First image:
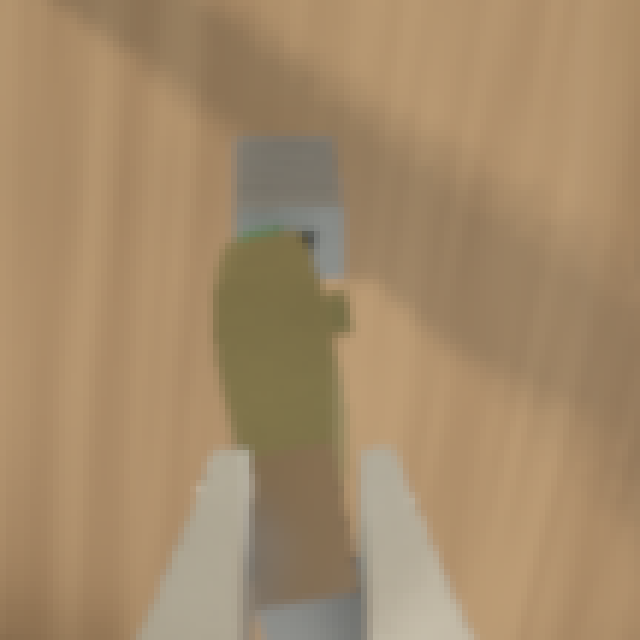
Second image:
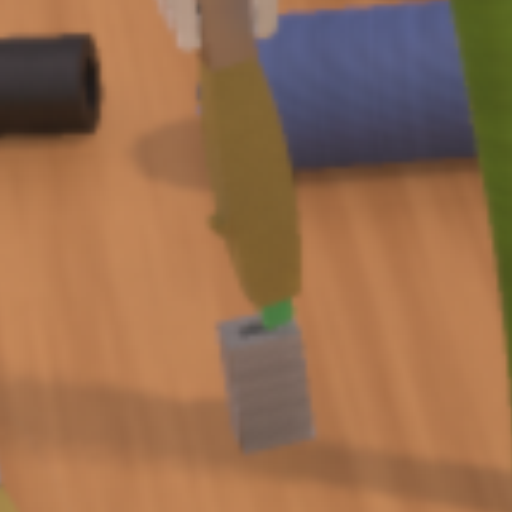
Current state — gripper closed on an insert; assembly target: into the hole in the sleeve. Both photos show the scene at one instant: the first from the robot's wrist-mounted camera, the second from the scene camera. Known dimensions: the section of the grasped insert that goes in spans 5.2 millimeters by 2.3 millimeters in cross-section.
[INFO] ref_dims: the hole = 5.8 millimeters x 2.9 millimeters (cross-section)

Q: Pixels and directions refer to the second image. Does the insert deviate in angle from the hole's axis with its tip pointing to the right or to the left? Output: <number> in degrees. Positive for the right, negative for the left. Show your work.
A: Tip at [277, 323]
50 mm back along its center line: [225, 39]
If it were straight, that would be at [236, 30]
The difference has a component of 12.2 px to the left
At about 6.79 px/mm, that's 12.2 / 6.79 = 1.8 mm
Its tail end leans asin(1.8 / 50) = 2° that way, so its tip points to the right
=> +2
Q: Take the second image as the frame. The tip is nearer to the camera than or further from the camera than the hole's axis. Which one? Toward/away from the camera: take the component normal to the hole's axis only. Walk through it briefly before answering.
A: The second image: tip at [277, 323], hole at [258, 327]
The first image: tip at [262, 235], hole at [289, 245]
Let g be the gap along the axis, d the offset away from the second image's camera, and s the offset to the right in the second image
s ≈ 3.0 mm
In the second image it looks 0.2 mm out along the axis: 0.87 g + 0.5 d = 0.2
In the first image it looks -1.2 mm out along the axis: 0.46 g + 0.87 d - 0.18 s = -1.2
Solving: g = 1.0 mm, d = -1.3 mm
=> nearer
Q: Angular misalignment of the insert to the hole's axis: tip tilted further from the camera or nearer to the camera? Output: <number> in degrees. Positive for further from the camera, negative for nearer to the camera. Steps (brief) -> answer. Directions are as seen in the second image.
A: Tip at [277, 323]
50 mm back along its center line: [225, 39]
If it were straight, that would be at [236, 30]
The difference has a component of 6.7 px nearer to the camera
At about 2.95 px/mm, that's 6.7 / 2.95 = 2.3 mm
Its tail end leans asin(2.3 / 50) = 3° that way, so its tip points further from the camera
=> +3
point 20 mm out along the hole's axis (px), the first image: [294, 340]
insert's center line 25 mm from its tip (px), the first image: [277, 348]
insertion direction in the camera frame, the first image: [-0.03, -0.52, 0.85]
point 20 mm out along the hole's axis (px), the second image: [241, 213]
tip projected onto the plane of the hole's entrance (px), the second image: [278, 329]
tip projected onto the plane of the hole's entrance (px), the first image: [262, 231]
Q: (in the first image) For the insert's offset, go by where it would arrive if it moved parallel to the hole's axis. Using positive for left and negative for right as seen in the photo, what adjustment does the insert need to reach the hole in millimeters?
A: -2.7 mm
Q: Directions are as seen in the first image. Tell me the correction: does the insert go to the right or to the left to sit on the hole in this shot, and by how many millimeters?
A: To the right, 2.7 millimeters
